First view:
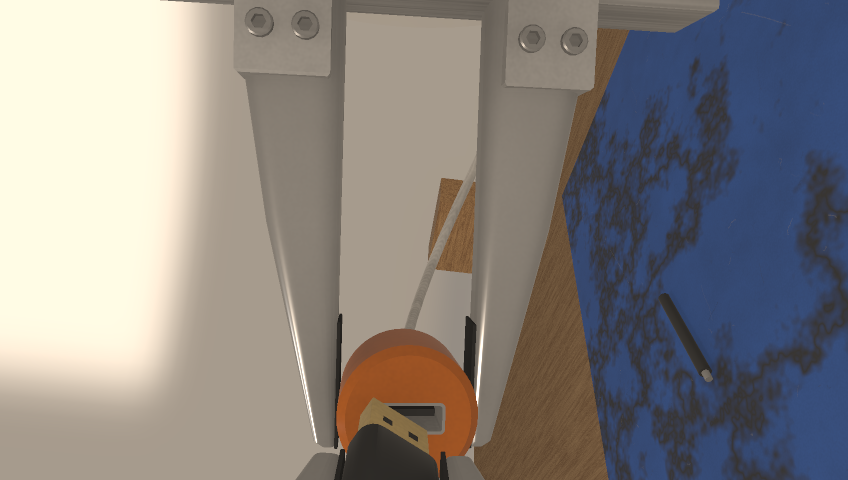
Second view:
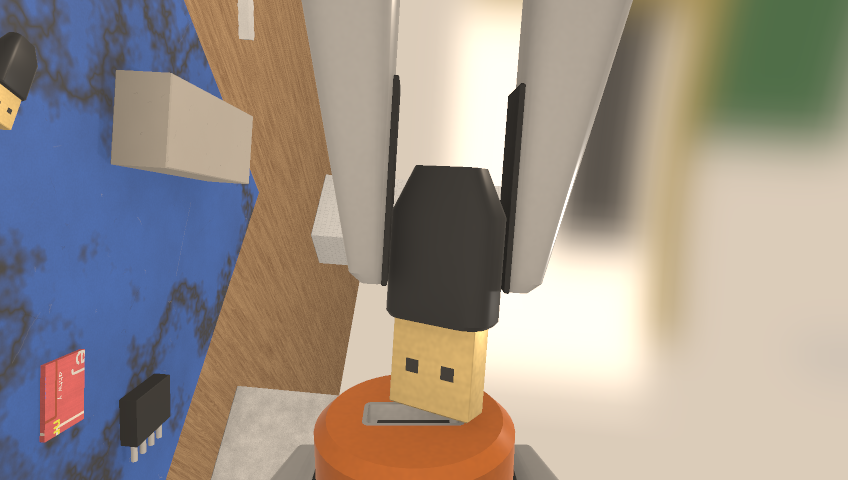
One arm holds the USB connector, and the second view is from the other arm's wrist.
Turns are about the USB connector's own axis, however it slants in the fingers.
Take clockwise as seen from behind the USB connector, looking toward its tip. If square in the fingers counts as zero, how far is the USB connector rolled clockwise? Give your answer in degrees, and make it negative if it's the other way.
32
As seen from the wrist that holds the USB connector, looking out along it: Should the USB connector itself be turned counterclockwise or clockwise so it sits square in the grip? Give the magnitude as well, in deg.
32° counterclockwise
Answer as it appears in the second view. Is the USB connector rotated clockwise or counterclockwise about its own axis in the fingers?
clockwise
